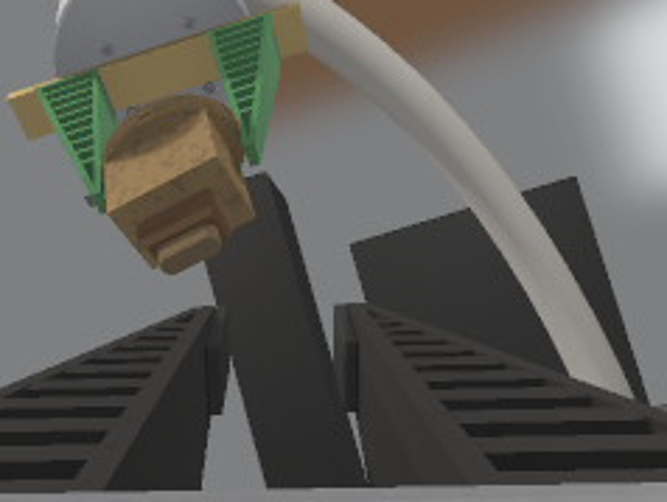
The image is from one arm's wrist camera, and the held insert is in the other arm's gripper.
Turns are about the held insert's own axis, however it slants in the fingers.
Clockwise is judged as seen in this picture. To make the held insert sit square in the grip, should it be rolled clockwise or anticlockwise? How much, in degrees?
Clockwise, 11.6°

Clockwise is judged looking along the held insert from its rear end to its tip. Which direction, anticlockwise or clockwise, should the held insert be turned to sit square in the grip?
Anticlockwise

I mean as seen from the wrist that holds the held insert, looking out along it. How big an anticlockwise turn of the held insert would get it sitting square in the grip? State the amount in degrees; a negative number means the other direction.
11.6

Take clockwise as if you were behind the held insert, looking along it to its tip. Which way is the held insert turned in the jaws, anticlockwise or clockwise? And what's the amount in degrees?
Clockwise, 11.6°
